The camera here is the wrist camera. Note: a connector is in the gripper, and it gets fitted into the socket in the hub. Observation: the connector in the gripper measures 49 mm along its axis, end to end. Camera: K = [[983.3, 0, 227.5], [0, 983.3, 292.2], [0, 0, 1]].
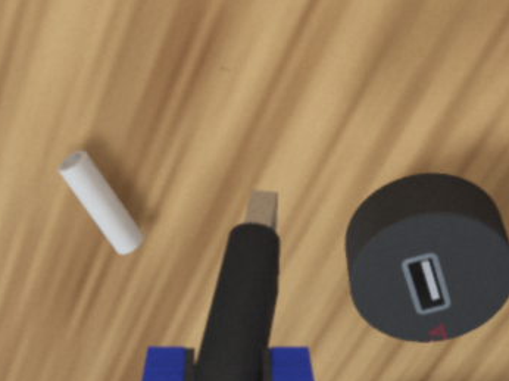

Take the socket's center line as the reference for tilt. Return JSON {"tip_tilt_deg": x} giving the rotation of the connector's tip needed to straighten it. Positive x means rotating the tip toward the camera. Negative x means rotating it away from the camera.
{"tip_tilt_deg": -2}
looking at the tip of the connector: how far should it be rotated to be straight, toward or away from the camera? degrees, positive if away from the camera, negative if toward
+2°
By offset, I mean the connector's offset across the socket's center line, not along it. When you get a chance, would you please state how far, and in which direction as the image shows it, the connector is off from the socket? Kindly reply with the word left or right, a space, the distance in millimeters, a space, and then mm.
left 27.3 mm
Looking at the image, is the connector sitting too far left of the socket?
Yes
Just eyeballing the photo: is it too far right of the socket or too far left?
It's too far left.
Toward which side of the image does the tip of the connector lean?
Right
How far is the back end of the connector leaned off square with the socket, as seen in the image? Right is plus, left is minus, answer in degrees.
-8°
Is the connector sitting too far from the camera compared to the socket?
No
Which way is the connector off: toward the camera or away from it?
Toward the camera, 28.1 mm.
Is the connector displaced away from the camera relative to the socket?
No
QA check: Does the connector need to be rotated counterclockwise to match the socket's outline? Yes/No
Yes
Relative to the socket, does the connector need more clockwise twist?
No.
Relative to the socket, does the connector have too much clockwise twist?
Yes.
